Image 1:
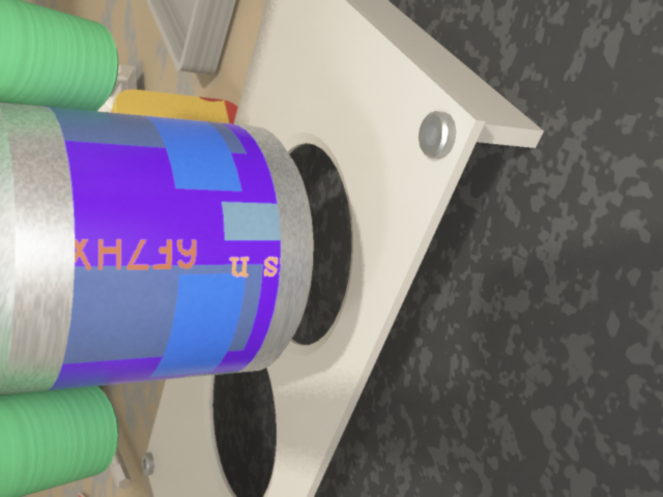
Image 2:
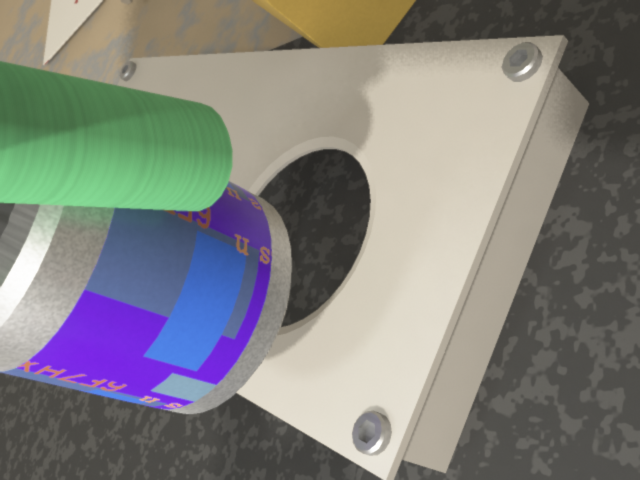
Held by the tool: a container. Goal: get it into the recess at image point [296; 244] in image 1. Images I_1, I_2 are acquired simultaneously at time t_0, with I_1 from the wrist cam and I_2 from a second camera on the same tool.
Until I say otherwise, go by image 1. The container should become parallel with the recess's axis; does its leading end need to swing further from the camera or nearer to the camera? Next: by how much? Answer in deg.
2° nearer
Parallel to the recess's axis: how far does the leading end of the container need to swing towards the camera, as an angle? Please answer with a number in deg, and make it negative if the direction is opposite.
2
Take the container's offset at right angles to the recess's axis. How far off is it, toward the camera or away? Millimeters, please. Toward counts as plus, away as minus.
+23.1 mm
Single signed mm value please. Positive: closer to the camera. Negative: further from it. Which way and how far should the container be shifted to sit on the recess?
-23.1
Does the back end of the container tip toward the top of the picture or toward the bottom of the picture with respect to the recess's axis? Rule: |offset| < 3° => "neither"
neither
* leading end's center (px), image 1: (258, 248)
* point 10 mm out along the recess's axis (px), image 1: (250, 243)
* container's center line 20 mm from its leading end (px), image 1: (138, 248)
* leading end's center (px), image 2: (219, 302)
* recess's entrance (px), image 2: (291, 232)
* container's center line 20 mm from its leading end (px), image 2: (122, 267)
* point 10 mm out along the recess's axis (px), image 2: (256, 213)
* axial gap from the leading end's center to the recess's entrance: 18.6 mm
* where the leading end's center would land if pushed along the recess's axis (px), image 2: (292, 333)
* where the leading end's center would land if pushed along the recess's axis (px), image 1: (355, 249)
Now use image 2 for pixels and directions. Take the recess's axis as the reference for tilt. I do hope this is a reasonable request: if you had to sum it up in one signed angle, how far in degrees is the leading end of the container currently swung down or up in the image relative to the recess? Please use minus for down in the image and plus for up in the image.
+2°
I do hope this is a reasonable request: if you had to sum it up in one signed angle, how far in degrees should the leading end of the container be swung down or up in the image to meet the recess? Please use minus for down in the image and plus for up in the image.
-2°
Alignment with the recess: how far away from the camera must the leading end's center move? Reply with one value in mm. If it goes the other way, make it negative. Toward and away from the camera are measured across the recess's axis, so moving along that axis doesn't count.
14.5
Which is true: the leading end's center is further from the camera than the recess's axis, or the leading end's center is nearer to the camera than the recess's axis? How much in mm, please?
14.5 mm nearer
